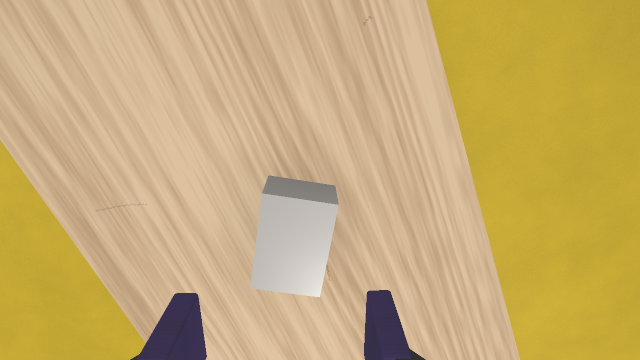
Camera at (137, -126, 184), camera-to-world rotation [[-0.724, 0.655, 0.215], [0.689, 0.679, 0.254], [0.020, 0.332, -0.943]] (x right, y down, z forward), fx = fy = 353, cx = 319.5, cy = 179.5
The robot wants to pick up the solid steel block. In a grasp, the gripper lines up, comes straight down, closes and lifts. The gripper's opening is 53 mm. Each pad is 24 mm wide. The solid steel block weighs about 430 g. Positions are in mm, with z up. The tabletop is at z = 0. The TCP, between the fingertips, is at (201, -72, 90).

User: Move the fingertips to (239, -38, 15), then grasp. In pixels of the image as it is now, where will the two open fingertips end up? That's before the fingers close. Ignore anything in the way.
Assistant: (243, 303) and (335, 301)

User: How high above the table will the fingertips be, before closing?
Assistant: 15 mm

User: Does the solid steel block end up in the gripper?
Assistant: No.

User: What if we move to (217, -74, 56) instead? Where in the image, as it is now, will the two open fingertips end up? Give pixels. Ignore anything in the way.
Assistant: (199, 287) and (324, 285)

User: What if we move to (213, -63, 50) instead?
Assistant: (228, 288) and (346, 286)
